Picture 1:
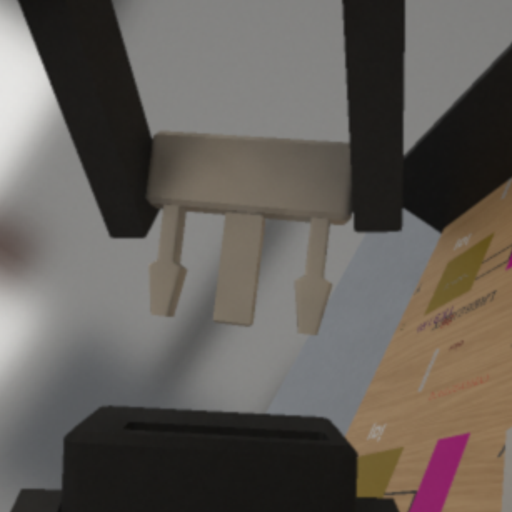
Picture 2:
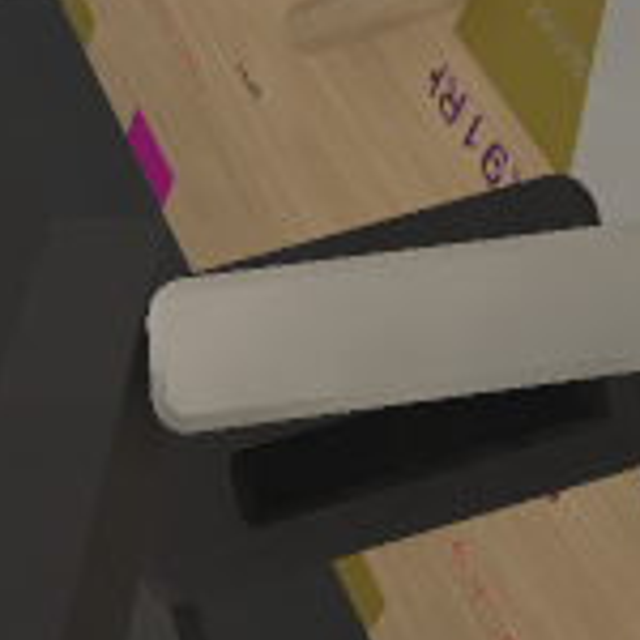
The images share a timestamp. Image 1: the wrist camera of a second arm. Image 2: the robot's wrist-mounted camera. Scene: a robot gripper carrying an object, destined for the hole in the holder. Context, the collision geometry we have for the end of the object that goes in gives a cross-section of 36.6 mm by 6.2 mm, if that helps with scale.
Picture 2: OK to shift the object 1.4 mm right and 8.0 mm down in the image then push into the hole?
No. Swing the object's rear end 4° left, pivoting on its leading end. Twist it 8° counterclockwise, as seen from its rear end. Then make that move, and guide it straight in.
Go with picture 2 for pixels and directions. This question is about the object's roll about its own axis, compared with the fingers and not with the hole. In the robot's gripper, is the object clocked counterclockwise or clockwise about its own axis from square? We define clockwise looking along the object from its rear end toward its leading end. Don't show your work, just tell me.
counterclockwise
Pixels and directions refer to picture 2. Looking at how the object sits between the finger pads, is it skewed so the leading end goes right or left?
left
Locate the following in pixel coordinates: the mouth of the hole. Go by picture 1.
(225, 430)
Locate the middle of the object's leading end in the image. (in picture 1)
(233, 324)
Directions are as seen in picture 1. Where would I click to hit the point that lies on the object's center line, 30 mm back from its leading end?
(250, 175)
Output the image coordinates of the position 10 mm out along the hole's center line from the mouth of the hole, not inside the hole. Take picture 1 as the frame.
(227, 376)
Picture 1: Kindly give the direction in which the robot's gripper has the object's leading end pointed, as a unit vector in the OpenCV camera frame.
[-0.12, 0.99, -0.01]
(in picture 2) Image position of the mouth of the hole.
(421, 437)
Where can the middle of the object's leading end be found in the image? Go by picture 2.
(410, 342)
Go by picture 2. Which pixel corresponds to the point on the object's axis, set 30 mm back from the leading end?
(448, 323)
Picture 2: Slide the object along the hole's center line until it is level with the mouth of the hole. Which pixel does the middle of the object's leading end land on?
(406, 347)
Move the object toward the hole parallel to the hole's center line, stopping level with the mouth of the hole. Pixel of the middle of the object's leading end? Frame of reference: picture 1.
(229, 422)
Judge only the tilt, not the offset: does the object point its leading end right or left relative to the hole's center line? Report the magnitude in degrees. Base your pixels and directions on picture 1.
left, 4°
